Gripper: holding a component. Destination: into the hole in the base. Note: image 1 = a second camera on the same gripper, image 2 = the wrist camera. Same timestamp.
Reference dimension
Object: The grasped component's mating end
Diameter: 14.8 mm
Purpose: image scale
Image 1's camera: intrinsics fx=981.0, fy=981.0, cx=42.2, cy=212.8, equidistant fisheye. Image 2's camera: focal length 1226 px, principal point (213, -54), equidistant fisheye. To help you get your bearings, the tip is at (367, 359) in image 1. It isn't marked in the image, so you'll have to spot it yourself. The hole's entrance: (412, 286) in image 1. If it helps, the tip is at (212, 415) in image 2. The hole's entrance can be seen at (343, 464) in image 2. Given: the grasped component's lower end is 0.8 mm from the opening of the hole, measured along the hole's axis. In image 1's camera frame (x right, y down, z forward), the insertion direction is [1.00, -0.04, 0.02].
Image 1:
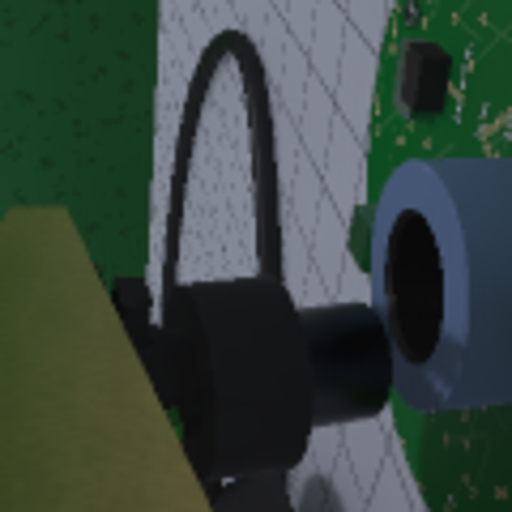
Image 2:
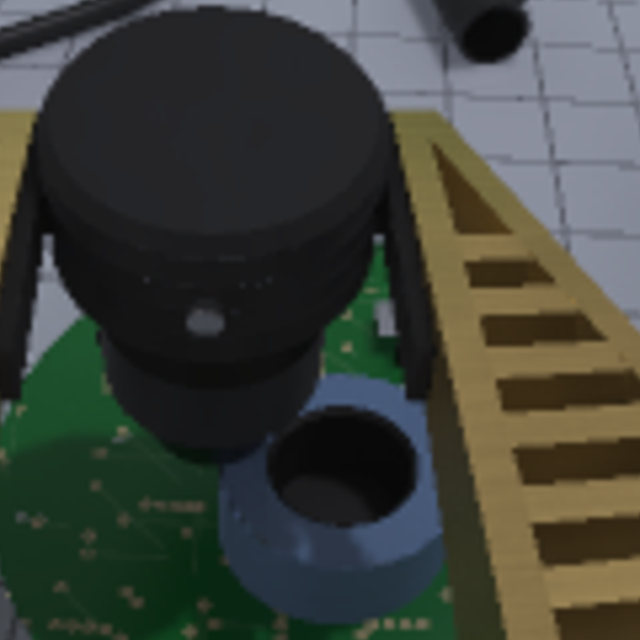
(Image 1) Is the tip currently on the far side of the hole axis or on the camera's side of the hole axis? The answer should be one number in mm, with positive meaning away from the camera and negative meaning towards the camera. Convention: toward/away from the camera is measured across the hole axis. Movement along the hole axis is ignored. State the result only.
14.2
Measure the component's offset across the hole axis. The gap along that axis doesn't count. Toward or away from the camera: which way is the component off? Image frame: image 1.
Away from the camera
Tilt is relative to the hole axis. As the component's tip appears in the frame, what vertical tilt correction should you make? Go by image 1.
Tip tilted down
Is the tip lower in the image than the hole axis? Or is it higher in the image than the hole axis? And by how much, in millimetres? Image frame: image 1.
lower, 8.1 mm
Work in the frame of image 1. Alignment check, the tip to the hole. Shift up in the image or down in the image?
up
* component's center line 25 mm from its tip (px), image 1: (174, 385)
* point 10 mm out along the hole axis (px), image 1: (328, 292)
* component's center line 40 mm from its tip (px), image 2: (213, 185)
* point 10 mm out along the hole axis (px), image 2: (350, 411)
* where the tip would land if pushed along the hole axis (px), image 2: (212, 420)
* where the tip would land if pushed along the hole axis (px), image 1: (373, 359)
